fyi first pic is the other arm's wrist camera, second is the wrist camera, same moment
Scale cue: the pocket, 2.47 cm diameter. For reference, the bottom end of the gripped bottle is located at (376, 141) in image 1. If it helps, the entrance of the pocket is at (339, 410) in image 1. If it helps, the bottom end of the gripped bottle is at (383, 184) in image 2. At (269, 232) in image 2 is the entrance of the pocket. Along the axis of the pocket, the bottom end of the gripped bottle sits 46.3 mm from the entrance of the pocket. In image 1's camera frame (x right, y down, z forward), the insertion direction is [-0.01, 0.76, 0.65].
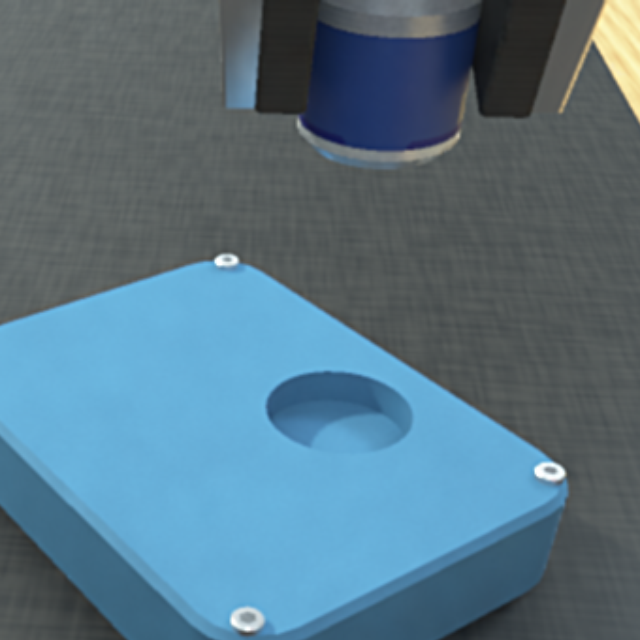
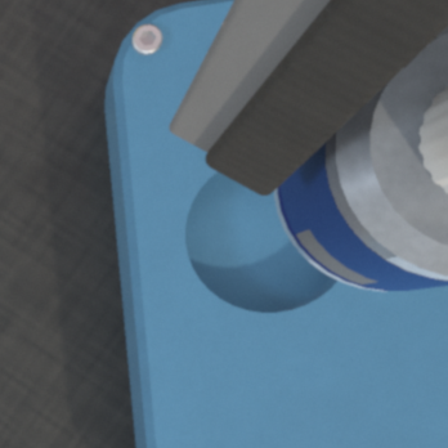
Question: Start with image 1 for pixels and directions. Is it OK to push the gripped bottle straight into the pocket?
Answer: Yes. It's lined up and straight, so guide it straight in.
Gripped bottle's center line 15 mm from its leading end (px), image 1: (389, 33)
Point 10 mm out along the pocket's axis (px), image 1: (346, 359)
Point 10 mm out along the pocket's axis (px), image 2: (287, 225)
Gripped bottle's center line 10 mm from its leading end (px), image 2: (425, 166)
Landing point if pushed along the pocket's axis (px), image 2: (269, 233)
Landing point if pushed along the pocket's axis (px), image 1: (338, 410)
